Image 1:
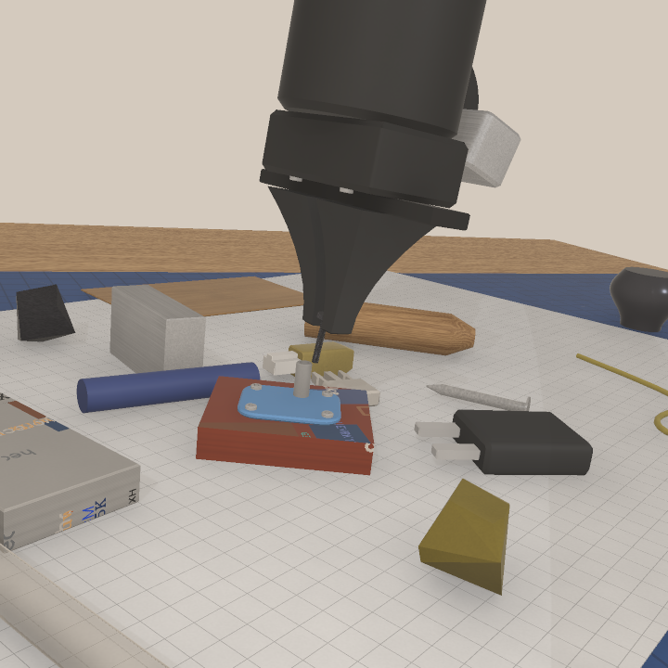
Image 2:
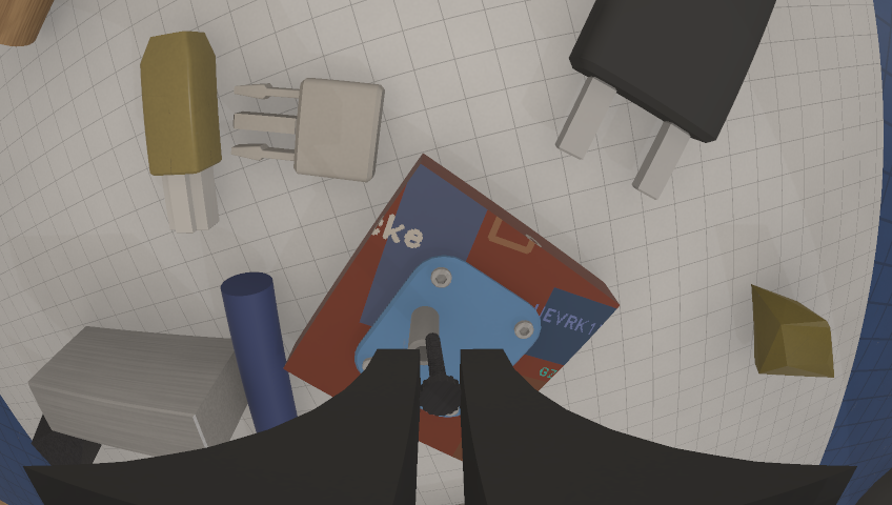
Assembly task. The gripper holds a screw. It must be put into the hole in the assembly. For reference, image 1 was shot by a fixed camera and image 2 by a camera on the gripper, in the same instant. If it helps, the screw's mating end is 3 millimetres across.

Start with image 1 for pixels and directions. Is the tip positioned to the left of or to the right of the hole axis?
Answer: right
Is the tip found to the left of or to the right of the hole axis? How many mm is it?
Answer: 4.3 mm right
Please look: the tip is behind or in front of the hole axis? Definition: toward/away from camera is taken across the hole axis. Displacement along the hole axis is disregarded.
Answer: behind
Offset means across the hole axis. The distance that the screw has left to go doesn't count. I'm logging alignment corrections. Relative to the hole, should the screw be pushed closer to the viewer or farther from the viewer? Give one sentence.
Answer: It should be pushed closer to the viewer.
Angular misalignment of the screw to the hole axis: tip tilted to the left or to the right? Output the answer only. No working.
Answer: left
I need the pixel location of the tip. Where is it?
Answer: (314, 362)
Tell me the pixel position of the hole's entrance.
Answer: (304, 362)
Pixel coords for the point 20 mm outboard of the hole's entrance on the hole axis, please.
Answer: (309, 315)
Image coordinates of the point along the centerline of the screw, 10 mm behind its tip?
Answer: (320, 339)
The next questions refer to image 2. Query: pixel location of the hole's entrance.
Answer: (423, 353)
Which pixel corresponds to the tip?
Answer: (432, 338)
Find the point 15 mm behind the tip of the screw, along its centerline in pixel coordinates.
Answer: (438, 379)
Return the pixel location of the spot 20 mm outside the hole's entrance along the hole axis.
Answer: (419, 420)
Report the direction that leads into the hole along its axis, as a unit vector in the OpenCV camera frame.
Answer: [0.00, -0.38, 0.93]
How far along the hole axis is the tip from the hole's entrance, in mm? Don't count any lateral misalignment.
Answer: 0.3 mm
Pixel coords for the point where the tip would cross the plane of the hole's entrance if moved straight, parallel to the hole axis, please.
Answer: (432, 337)
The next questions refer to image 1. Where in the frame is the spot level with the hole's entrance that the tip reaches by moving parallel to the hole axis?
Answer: (314, 362)
